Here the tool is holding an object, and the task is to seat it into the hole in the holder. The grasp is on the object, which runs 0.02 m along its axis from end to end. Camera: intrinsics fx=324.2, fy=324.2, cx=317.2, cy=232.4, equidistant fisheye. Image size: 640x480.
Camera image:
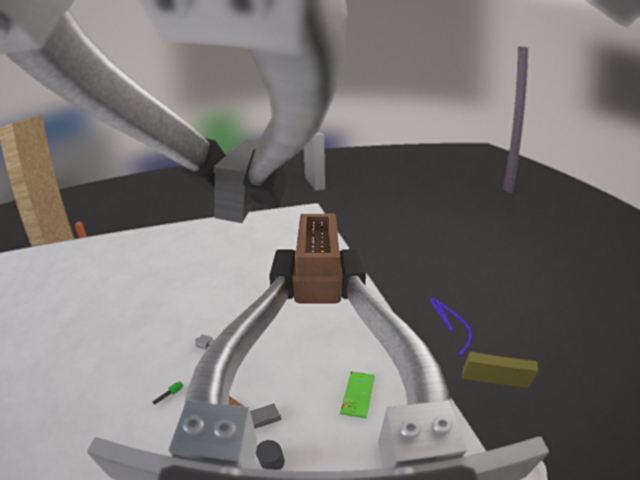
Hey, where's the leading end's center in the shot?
(242, 200)
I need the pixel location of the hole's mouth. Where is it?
(317, 232)
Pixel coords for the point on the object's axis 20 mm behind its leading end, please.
(245, 154)
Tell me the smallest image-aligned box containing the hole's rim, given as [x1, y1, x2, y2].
[304, 216, 331, 253]
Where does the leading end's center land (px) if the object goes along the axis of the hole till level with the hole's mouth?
(247, 248)
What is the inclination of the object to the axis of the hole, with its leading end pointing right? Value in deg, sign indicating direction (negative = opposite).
-9
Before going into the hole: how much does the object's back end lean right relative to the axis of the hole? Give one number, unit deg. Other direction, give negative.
+9
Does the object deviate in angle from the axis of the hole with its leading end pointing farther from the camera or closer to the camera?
Farther
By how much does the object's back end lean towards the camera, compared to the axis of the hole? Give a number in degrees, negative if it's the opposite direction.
+5
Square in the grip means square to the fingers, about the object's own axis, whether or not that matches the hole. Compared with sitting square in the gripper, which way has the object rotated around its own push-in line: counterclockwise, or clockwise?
It has rotated counterclockwise, by 3 degrees.
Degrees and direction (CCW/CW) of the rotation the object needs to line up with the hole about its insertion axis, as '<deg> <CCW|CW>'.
5 CCW
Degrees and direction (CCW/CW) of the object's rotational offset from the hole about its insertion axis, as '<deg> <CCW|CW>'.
5 CW
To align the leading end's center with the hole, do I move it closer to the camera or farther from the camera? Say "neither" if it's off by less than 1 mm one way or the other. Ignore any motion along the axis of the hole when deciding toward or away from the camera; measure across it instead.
Farther
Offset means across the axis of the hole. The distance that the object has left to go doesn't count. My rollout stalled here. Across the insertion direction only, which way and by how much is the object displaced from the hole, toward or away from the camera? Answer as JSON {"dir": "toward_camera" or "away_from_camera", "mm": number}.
{"dir": "toward_camera", "mm": 11.6}
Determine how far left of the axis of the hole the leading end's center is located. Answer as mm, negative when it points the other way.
+32.4
